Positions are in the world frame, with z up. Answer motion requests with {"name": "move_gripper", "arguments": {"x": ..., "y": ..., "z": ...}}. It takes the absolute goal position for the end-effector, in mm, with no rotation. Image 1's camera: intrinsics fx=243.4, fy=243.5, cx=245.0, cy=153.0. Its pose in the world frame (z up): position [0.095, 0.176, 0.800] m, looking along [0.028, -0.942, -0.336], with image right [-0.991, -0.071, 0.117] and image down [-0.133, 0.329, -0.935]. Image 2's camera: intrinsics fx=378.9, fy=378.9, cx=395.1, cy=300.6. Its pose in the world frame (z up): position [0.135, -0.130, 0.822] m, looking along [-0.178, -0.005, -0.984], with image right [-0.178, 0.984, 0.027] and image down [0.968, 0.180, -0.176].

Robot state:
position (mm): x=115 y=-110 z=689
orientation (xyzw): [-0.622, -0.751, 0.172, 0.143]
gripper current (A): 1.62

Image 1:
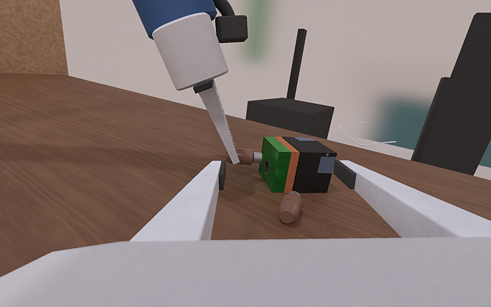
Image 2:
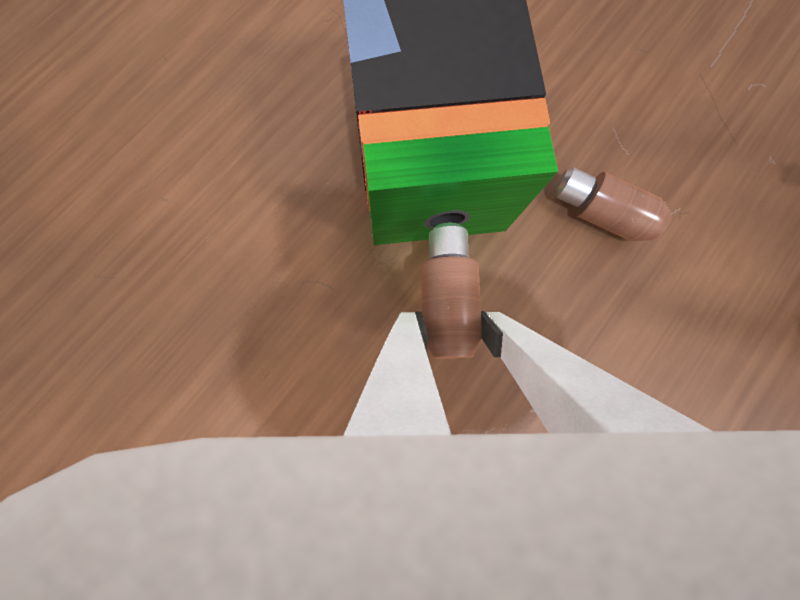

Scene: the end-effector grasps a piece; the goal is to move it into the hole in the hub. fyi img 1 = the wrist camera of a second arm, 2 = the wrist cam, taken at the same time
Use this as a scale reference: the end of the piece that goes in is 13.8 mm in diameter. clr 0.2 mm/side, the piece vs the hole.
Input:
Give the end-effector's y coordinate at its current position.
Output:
-110
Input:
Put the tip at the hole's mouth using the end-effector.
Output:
{"name": "move_gripper", "arguments": {"x": 108, "y": -110, "z": 678}}
